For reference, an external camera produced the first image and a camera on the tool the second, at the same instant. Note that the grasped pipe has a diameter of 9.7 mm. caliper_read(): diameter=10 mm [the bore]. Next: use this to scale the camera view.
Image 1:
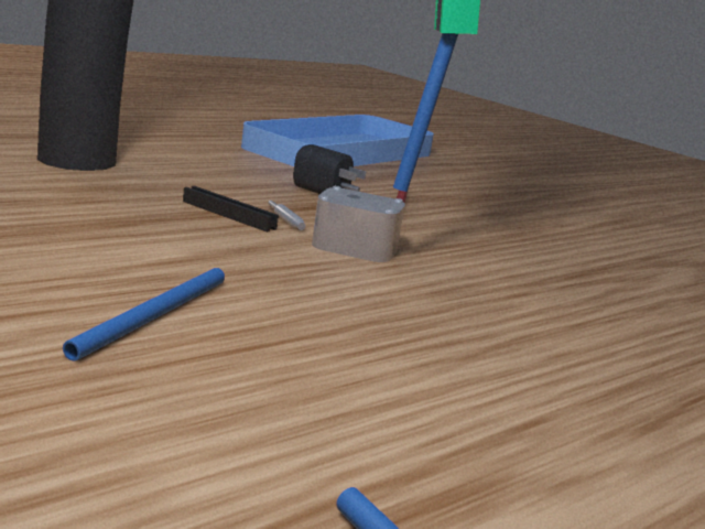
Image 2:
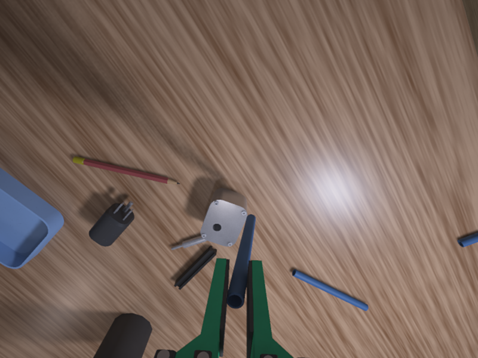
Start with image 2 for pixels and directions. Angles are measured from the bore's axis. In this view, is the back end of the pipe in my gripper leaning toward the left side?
Yes
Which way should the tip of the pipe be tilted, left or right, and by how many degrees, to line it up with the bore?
Left, 6 degrees
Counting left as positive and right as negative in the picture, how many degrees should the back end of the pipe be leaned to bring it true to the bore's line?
-6°
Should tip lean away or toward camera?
toward
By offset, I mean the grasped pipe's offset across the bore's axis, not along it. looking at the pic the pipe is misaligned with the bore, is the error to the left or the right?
to the right
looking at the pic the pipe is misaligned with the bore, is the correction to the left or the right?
to the left
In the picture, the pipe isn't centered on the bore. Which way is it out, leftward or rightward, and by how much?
Rightward, 36 mm
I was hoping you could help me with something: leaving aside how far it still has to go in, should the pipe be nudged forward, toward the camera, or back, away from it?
back
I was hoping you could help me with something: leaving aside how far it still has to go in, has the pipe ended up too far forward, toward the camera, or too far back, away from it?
forward
